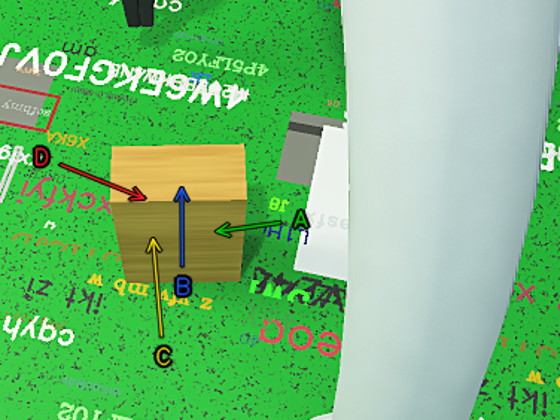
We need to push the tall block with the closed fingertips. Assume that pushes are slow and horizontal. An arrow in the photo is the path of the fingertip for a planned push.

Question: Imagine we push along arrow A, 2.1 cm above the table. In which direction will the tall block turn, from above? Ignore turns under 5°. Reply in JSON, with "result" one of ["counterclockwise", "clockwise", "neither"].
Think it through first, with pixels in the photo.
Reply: The push goes from [280, 222] to [217, 231].
In the photo, it goes mostly left.
The center of mass is at [180, 218]. Projected to the push's height, it's at [181, 240].
The push's line passes through the center of mass.
Pushing left, through the center of mass, slides it with almost no turn.
Answer: {"result": "neither"}
